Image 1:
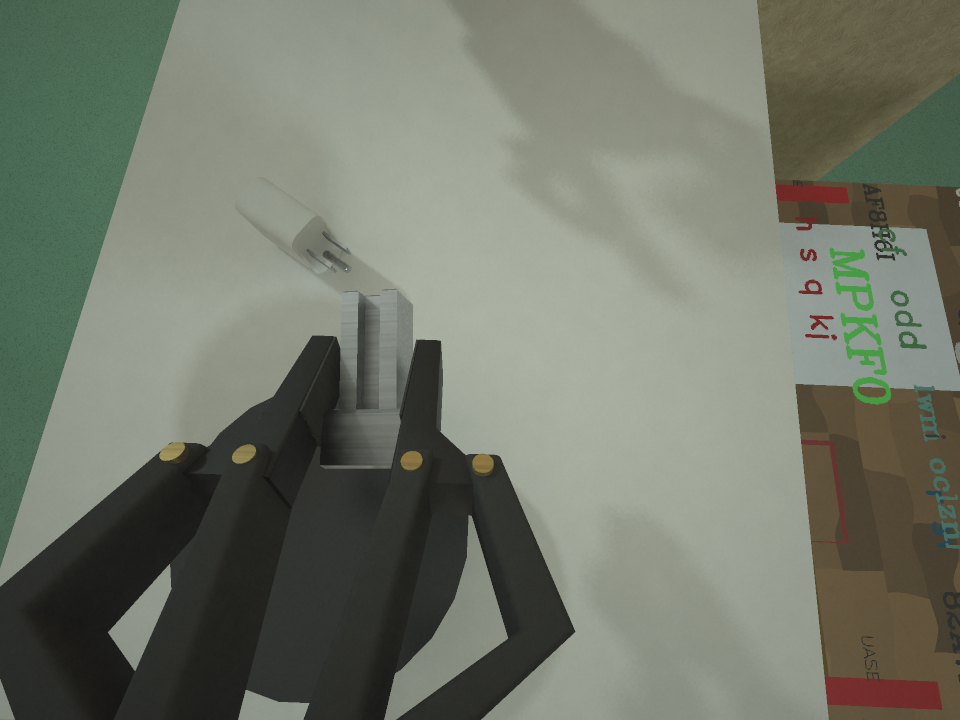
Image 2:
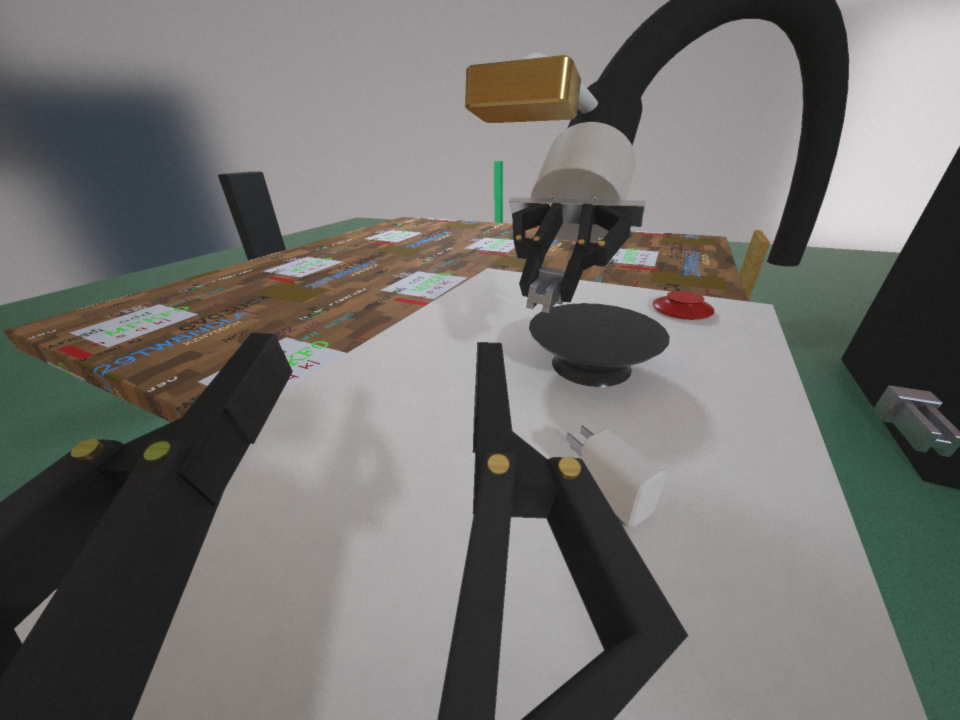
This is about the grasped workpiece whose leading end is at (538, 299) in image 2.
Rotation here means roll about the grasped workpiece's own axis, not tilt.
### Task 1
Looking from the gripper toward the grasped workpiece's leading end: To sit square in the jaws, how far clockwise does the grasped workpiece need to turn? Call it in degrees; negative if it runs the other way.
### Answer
+6
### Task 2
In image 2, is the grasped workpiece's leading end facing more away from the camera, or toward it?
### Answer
toward
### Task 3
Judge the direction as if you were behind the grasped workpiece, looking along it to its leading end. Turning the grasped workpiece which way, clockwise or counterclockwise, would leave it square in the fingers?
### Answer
clockwise
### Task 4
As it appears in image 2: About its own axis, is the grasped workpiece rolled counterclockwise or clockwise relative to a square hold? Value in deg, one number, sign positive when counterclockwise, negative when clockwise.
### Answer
-6
